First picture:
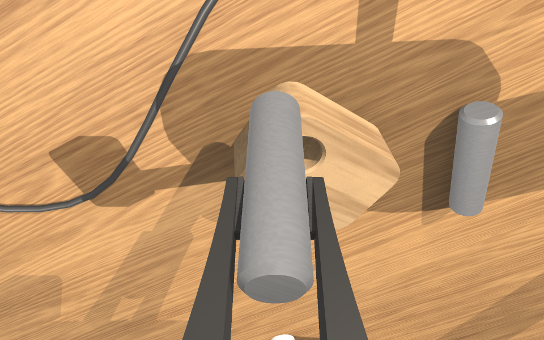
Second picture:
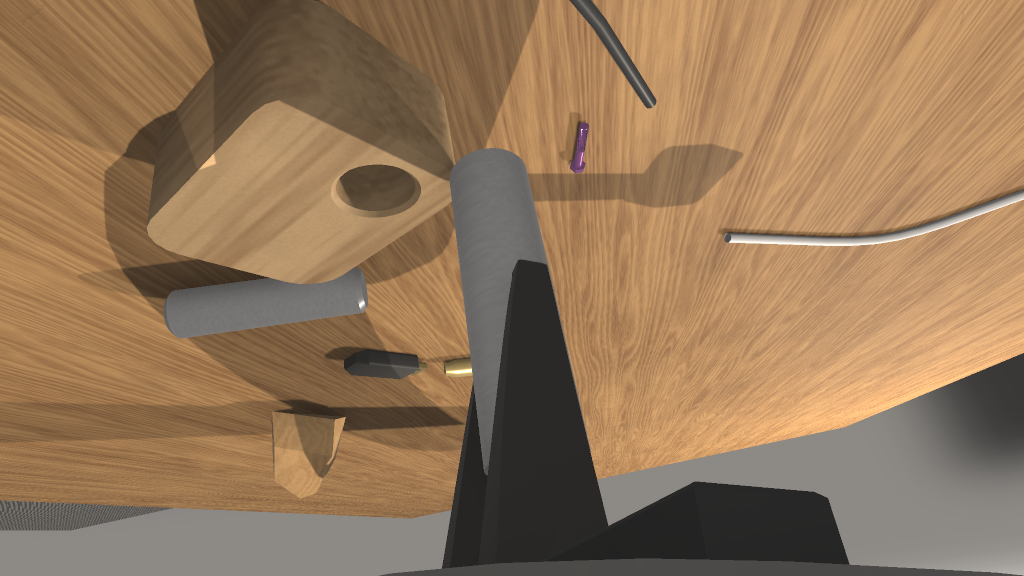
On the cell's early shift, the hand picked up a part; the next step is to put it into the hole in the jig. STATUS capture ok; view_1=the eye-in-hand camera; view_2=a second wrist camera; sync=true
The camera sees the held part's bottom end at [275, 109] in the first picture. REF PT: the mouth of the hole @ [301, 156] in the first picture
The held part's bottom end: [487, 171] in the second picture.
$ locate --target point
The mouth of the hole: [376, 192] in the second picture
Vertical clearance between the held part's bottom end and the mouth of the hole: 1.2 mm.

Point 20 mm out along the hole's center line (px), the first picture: [309, 188]
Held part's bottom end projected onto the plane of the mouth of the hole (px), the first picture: [274, 107]
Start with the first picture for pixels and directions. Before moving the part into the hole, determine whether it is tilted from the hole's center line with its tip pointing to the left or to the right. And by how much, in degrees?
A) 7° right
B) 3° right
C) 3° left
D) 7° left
A
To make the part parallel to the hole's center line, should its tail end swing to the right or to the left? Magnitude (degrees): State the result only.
Right, 7°
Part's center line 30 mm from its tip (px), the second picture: [504, 269]
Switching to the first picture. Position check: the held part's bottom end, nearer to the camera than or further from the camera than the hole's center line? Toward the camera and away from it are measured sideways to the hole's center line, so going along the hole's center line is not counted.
Nearer
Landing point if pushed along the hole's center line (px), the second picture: [486, 168]
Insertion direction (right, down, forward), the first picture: [-0.11, -0.66, 0.75]
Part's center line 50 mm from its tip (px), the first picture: [275, 211]
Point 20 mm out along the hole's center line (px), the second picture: [383, 261]
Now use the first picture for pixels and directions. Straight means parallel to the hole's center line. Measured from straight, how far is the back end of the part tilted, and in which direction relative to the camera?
3°, away from the camera
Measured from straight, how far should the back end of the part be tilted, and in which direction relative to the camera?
3°, toward the camera
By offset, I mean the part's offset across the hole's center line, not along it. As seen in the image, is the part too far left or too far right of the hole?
Too far left
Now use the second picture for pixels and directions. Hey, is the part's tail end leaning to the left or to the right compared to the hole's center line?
Left
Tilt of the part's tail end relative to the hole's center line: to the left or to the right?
Left
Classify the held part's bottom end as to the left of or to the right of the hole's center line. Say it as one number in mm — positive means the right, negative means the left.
28
